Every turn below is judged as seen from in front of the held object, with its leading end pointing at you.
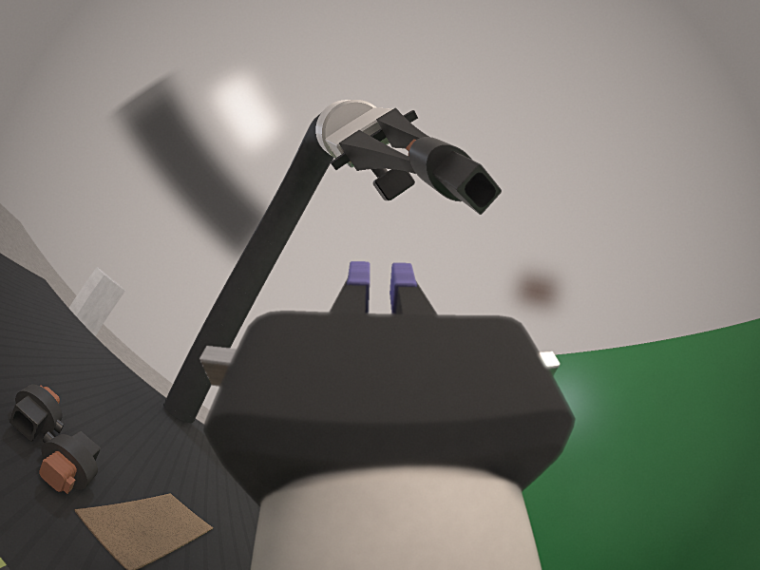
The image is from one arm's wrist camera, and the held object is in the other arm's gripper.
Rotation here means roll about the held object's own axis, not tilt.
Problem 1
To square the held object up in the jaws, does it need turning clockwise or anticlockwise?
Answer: clockwise
